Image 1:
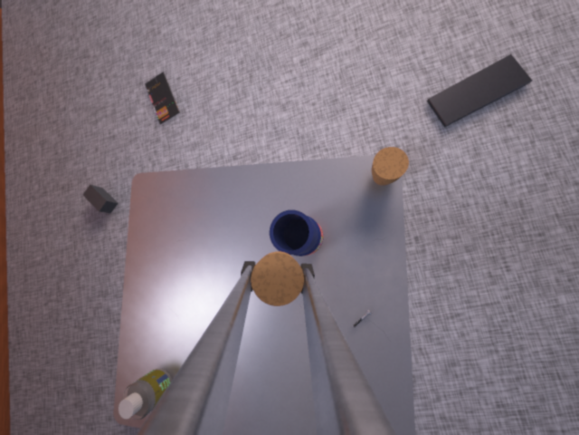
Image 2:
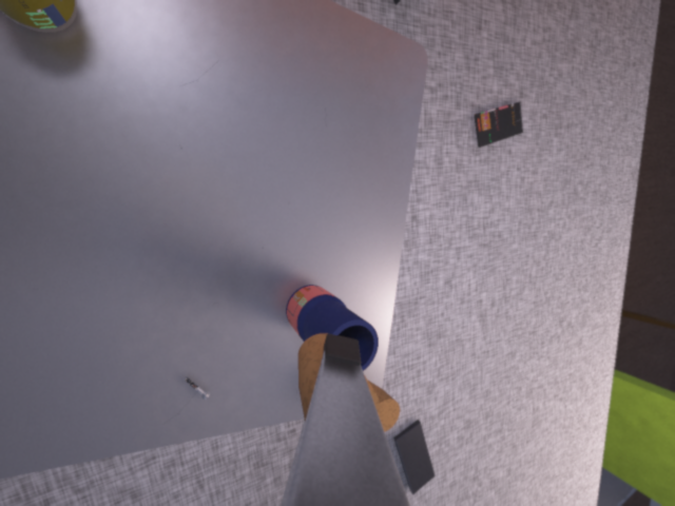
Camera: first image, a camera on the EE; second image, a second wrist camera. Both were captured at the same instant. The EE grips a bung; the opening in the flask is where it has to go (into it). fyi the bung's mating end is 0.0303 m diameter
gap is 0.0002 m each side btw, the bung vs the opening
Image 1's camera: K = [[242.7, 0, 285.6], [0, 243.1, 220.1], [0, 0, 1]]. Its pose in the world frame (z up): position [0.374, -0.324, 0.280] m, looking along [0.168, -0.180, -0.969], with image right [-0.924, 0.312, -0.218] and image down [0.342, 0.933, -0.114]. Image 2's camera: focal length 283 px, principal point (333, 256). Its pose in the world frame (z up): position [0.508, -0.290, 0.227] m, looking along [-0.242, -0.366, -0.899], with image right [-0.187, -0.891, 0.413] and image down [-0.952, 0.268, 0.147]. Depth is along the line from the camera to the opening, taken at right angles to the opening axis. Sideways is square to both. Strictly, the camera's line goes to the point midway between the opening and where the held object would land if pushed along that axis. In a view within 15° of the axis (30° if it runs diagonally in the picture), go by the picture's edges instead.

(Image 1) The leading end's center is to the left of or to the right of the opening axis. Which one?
Left
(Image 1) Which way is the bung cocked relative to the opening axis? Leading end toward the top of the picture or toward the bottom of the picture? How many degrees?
Up, 5°
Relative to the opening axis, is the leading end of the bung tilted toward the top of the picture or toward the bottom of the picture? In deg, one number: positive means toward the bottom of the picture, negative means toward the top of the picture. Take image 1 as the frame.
-5
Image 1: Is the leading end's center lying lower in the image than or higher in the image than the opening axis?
Lower
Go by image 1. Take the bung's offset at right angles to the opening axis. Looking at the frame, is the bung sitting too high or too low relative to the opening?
Too low
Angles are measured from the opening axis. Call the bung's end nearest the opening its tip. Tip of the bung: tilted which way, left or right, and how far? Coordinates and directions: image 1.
14° to the left
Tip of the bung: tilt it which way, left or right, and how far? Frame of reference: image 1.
14° to the right
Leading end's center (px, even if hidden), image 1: (278, 268)
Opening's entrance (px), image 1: (290, 232)
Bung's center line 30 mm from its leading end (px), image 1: (277, 276)
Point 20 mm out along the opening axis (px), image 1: (285, 230)
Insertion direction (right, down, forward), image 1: [0.22, 0.11, 0.97]
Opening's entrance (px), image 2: (353, 348)
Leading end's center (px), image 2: (319, 351)
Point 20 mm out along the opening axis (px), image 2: (370, 364)
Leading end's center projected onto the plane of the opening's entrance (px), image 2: (310, 340)
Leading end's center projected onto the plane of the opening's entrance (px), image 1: (282, 267)
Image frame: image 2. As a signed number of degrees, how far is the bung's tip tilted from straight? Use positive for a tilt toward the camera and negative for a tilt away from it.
+6°
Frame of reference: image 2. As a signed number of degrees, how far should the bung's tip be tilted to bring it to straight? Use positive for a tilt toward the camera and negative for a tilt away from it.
-6°
